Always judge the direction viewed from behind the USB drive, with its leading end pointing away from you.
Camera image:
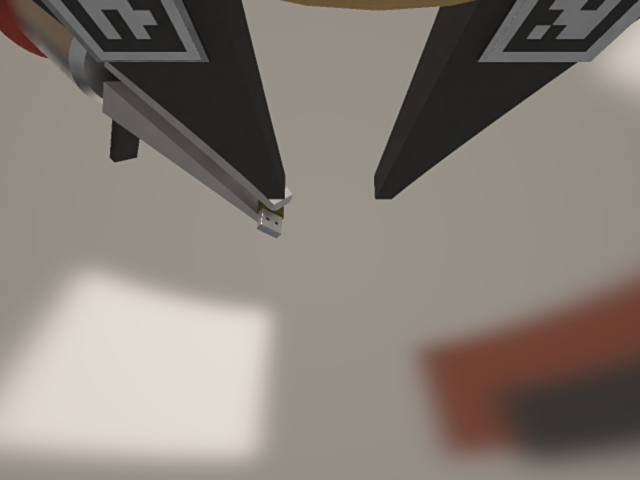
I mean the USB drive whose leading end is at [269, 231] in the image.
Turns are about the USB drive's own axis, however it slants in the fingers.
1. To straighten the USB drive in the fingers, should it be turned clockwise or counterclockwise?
Clockwise
